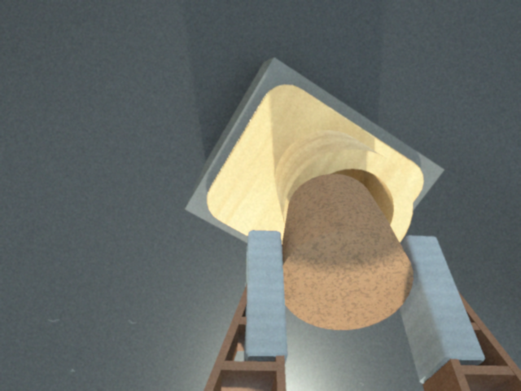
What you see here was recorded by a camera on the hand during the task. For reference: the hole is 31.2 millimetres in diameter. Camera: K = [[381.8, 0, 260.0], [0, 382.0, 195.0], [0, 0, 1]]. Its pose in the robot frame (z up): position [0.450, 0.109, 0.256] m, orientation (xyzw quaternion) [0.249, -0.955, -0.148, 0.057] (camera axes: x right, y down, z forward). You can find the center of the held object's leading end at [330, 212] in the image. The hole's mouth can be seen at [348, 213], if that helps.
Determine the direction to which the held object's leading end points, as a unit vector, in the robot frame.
[0.03, -0.22, -0.97]
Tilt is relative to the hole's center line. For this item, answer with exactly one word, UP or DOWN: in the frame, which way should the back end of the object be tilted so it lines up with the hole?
UP
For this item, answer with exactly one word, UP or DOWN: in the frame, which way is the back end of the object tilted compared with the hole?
DOWN
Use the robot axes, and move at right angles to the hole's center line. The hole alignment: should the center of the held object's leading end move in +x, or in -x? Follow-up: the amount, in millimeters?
-x, 8.2 mm
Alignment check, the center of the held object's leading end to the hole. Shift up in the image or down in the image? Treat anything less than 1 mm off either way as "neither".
down
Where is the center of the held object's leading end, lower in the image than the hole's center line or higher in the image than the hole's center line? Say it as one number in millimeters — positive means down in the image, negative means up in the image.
-3.0
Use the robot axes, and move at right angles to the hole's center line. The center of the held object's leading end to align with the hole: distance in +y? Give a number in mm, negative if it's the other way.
-1.2
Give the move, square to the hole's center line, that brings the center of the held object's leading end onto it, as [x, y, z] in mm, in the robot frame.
[-8.2, -1.2, 0.0]
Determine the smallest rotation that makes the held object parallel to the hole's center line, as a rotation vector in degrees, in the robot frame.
[13, 2, 0]
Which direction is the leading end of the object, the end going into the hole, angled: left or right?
right
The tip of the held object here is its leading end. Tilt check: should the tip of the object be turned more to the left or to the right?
left
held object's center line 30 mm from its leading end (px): [343, 276]
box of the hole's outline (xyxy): [302, 169, 394, 254]
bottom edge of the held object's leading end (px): [326, 246]
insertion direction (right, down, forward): [-0.04, -0.31, 0.95]
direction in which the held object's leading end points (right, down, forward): [0.05, -0.50, 0.86]
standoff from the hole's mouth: 6.3 mm
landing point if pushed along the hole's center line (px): [326, 205]
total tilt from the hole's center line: 13.1 degrees
